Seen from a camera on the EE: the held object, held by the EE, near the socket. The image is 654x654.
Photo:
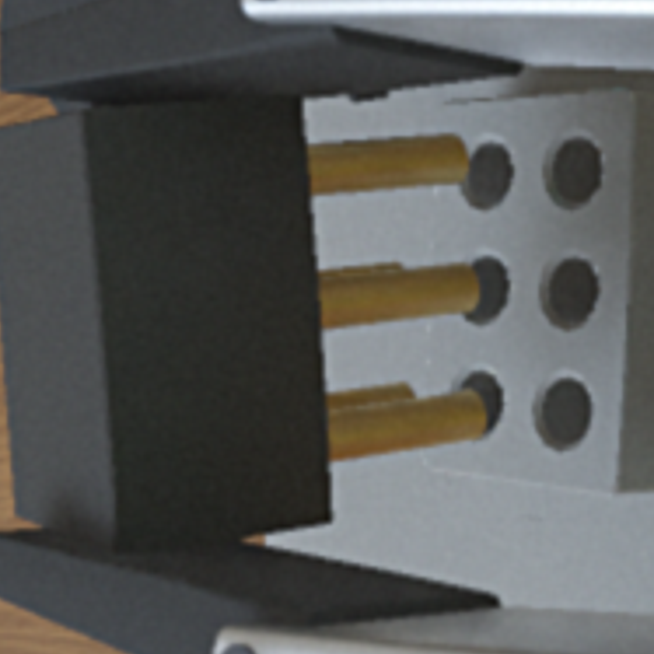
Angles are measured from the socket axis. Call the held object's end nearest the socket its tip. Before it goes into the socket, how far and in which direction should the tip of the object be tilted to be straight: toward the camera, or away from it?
13.3° away from the camera

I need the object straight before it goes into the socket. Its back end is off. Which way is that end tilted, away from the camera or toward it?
Away from the camera.

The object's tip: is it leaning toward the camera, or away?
toward

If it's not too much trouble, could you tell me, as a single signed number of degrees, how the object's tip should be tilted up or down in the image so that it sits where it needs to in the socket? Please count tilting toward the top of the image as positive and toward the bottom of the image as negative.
-8.6°
